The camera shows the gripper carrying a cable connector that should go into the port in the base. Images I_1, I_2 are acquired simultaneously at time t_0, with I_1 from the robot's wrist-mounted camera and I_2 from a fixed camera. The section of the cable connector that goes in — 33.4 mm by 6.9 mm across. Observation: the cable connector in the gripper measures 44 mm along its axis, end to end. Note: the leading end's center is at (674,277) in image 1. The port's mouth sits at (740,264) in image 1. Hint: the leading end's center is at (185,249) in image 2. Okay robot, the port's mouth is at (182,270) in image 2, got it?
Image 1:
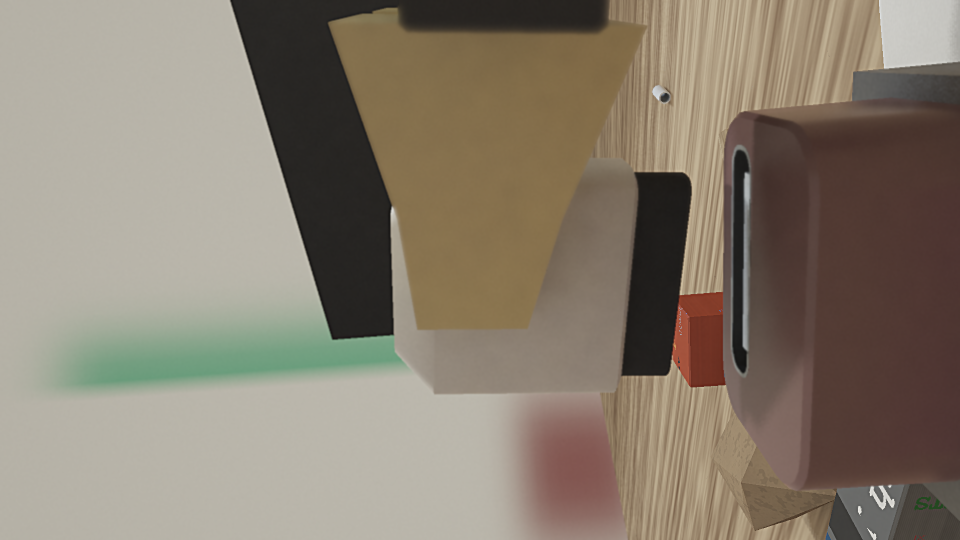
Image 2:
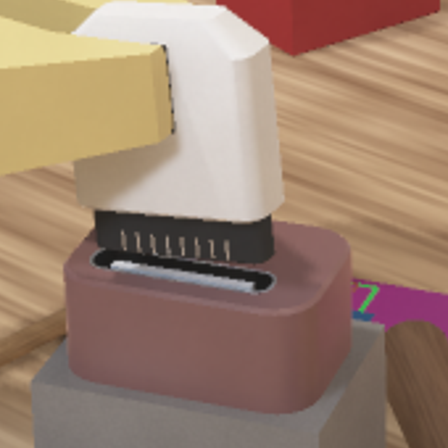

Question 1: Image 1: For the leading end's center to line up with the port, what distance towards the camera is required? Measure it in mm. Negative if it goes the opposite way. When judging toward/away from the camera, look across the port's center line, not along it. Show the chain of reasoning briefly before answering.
Image 1: leading end at (674,277), port at (740,264)
Image 2: leading end at (185,249), port at (182,270)
Let g be the gap along the axis, d the offset away from image 1's camera, and s the offset downward in image 1
s ≈ 1.2 mm
In image 1 it looks 9.9 mm out along the axis: 0.96 g + 0.29 d = 9.9
In image 2 it looks 3.5 mm out along the axis: 0.88 g - 0.48 d - 0.03 s = 3.5
Solving: g = 8.1 mm, d = 7.4 mm
Final answer: 7.4
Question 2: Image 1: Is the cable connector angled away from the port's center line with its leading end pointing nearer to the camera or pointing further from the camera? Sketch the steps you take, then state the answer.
If it were straight, the cable connector would be seen about 78° from end-on
It's seen about 72° from end-on
Its rear end leans 78 - 72 = 6° nearer to the camera, so its leading end points further from the camera
Final answer: Further
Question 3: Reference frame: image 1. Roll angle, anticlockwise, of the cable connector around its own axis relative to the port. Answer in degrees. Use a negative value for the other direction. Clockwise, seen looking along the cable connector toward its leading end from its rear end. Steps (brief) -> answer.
Across its leading end, its midline runs from (663,371) to (686,173)
Matched to the port, that would run from (665,375) to (684,171)
So it's rolled about 5° clockwise
Final answer: -5
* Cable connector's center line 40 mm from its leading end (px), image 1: (420,279)
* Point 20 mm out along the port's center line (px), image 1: (603,275)
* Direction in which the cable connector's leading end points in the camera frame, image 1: [1.00, 0.00, 0.04]
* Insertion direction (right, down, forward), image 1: [1.00, -0.08, -0.06]
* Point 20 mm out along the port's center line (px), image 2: (178,169)
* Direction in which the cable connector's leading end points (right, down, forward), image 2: [0.11, 0.96, 0.27]
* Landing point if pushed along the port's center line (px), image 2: (186,290)
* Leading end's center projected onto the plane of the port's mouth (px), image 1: (726,273)
